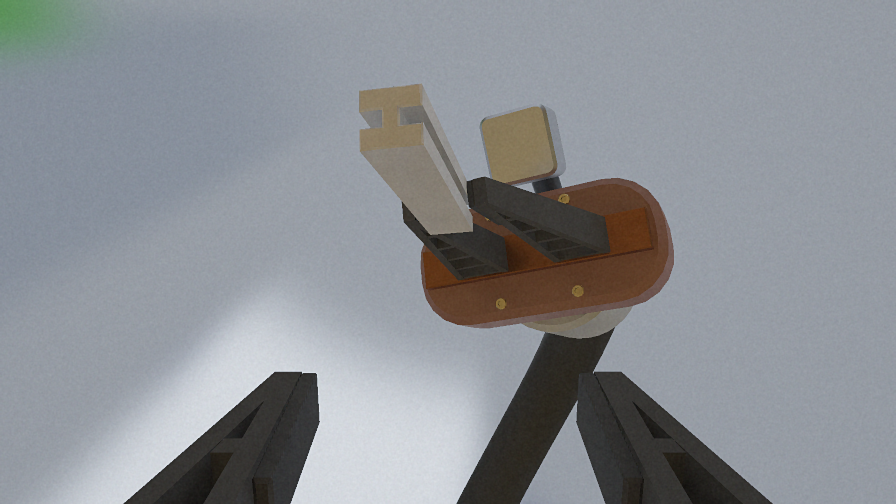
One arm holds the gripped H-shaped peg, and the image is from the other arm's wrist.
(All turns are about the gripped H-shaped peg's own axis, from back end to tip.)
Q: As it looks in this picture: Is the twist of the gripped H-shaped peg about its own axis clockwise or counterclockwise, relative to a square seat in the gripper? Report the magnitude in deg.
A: 3.9° clockwise
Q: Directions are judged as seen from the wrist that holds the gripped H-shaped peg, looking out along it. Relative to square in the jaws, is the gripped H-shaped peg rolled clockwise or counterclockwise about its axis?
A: Counterclockwise
